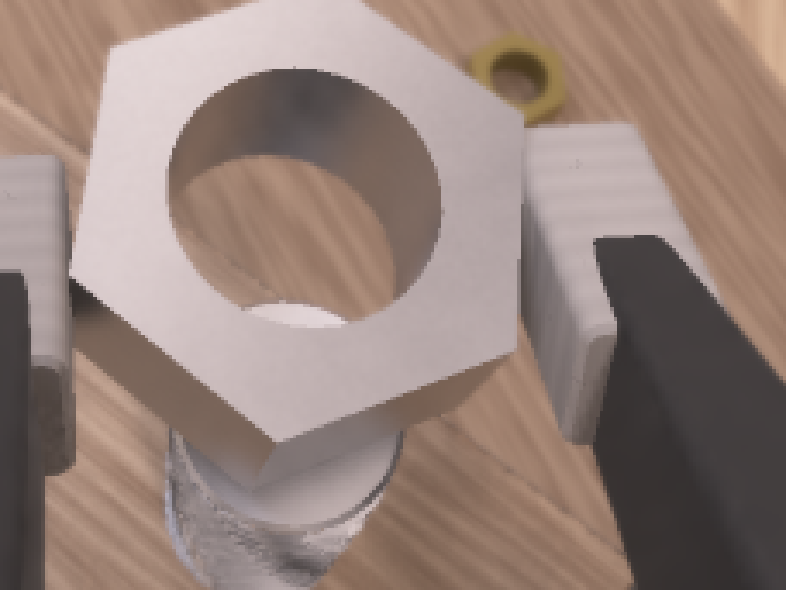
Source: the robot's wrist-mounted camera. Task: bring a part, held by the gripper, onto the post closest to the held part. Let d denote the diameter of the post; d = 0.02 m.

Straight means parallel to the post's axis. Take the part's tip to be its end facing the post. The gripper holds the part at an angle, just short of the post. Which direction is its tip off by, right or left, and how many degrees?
Left, 4 degrees

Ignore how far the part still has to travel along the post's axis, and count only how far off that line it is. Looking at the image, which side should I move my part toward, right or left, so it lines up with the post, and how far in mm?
Right, 4.0 mm

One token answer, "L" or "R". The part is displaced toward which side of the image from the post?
L

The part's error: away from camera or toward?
Away from the camera.

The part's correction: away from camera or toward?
Toward the camera.

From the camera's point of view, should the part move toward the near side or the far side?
Toward the near side.
